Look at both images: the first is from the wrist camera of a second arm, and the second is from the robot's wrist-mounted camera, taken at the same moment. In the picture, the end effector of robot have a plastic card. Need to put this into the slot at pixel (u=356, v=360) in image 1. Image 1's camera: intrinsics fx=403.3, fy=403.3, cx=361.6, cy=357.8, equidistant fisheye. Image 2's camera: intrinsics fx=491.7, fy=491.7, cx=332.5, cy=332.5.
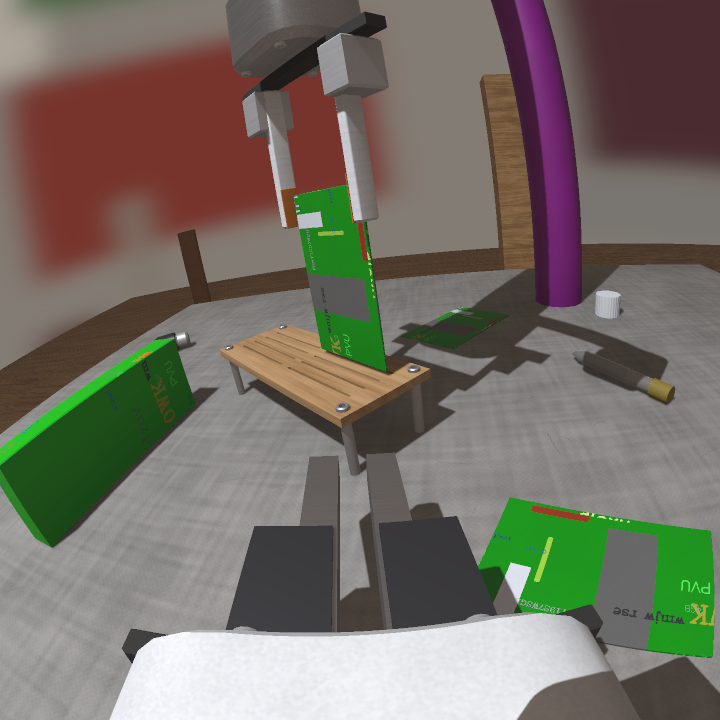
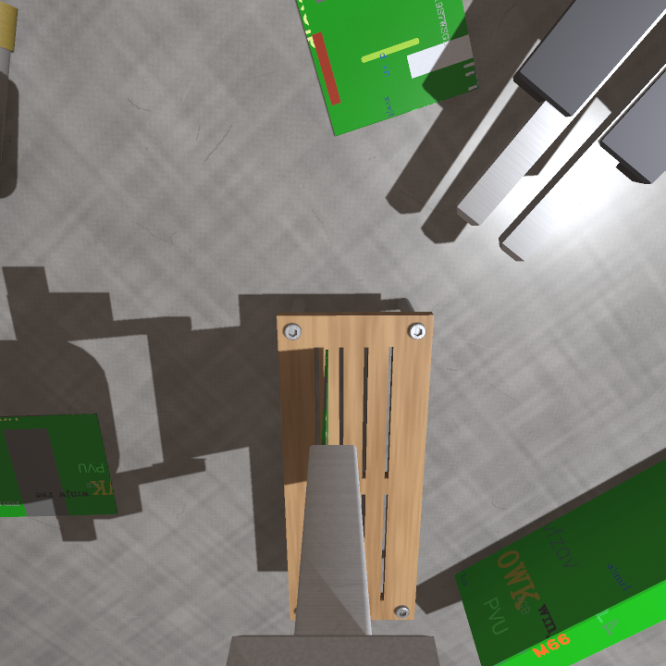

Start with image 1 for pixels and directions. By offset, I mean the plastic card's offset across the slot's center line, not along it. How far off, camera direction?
2.5 mm too close to the camera.

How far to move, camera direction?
2.5 mm away from the camera.

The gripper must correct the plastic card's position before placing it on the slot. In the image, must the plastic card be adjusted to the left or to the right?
To the right

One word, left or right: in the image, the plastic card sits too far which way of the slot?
left
